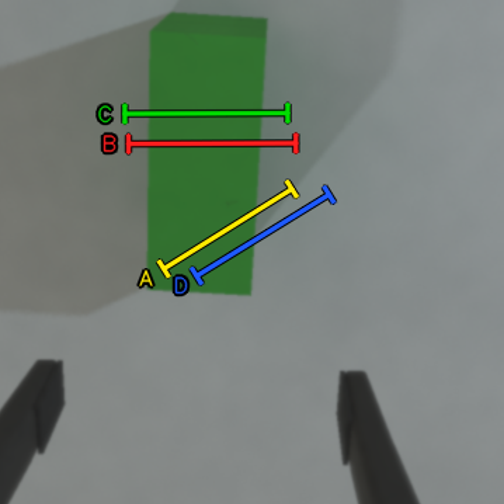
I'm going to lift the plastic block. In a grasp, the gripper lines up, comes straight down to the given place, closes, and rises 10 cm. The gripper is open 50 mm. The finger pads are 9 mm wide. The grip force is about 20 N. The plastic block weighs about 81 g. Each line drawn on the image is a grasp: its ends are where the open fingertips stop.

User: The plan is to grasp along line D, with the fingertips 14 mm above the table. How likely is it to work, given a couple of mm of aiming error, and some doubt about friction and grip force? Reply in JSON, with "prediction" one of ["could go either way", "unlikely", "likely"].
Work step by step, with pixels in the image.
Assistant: Open fingertips: (196, 276) and (329, 194)
Way in: clear.
The fingers overlap it by 28 mm from their tips.
They only catch its edge, so the first finger pushes it aside.
Answer: {"prediction": "unlikely"}
